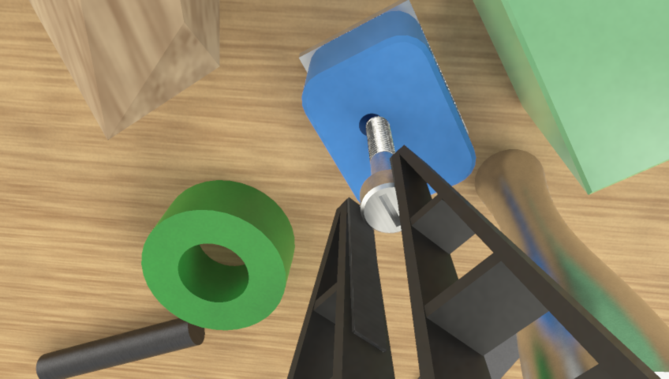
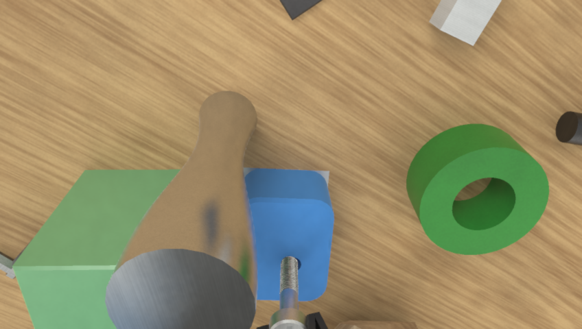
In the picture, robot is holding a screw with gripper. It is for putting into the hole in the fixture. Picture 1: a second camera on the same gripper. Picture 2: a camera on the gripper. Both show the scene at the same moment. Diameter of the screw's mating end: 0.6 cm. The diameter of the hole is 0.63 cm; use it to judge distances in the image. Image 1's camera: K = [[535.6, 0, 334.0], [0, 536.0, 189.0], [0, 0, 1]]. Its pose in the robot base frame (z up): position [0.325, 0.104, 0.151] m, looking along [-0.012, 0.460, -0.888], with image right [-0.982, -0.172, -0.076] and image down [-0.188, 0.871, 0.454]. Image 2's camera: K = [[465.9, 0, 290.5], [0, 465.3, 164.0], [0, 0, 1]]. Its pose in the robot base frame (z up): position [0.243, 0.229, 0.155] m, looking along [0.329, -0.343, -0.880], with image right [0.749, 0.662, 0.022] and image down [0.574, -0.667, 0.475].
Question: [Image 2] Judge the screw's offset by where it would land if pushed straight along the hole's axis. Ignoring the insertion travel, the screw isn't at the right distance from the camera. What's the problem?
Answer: It's too close to the camera.
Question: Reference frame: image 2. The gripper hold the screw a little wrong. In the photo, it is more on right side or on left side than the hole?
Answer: Left side
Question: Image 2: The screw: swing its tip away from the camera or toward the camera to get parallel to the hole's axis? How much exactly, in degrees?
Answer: Toward, 2°
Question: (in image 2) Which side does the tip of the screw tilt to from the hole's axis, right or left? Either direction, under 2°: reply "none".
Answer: none
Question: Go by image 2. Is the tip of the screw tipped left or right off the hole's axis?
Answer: Right
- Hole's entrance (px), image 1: [371, 125]
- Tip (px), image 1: [377, 126]
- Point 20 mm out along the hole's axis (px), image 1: [373, 164]
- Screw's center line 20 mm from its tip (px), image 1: [384, 167]
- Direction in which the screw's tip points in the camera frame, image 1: [0.00, -0.53, 0.85]
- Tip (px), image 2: [289, 262]
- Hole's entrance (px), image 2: [292, 264]
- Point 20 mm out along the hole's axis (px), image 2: [294, 302]
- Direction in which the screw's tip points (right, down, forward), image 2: [0.00, -0.38, 0.93]
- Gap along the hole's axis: 0.3 mm
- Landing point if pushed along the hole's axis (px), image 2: [289, 262]
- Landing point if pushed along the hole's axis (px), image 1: [377, 126]
